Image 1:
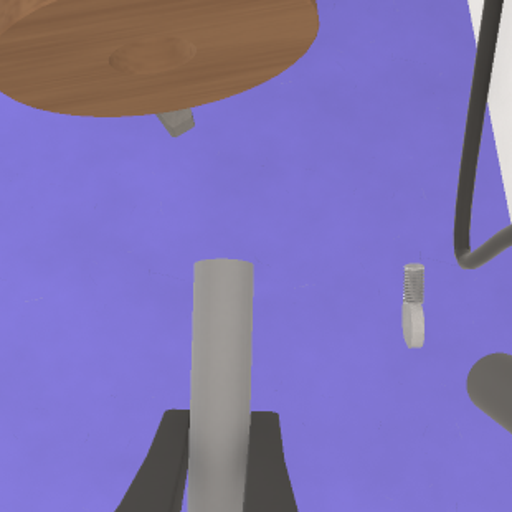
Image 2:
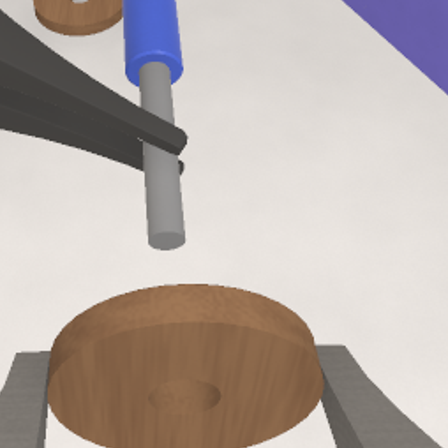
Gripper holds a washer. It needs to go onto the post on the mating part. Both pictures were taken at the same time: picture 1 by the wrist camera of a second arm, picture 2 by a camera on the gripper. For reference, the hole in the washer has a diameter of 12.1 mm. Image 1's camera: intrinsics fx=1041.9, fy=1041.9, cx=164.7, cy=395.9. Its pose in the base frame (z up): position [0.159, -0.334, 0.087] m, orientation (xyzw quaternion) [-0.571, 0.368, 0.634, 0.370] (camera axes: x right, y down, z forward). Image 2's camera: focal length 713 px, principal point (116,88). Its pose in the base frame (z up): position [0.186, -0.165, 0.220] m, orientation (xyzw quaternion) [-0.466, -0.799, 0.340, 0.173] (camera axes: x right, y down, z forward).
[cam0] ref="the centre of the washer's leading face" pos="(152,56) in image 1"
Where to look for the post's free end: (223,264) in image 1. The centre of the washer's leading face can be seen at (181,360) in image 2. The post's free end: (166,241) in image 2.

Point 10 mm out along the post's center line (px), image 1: (225,191)
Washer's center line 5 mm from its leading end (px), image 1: (147,21)
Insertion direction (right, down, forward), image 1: [-0.03, 1.00, -0.07]
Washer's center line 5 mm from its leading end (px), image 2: (183,387)
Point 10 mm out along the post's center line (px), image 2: (170,285)
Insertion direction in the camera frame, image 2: [-0.02, -0.76, 0.65]
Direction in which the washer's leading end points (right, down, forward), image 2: [-0.01, -0.64, 0.77]
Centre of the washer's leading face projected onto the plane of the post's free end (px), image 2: (170,215)
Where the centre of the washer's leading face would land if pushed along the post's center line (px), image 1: (146,264)
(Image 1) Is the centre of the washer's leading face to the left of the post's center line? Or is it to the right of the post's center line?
Left
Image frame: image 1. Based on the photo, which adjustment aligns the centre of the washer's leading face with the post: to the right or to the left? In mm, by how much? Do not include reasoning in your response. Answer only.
Right, 10.4 mm
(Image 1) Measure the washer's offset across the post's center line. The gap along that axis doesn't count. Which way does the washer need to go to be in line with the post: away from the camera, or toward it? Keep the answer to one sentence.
It needs to go toward the camera.
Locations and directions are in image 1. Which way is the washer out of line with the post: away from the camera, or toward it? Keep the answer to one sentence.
It is out of line away from the camera.
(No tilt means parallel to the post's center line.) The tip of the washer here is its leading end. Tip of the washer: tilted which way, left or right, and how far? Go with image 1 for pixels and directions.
9° to the right
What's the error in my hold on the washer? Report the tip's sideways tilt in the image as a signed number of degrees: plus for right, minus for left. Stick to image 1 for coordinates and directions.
9°
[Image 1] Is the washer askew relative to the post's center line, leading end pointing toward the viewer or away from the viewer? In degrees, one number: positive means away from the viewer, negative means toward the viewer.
0
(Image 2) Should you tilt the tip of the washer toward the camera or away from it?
toward
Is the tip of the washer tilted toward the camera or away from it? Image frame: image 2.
away
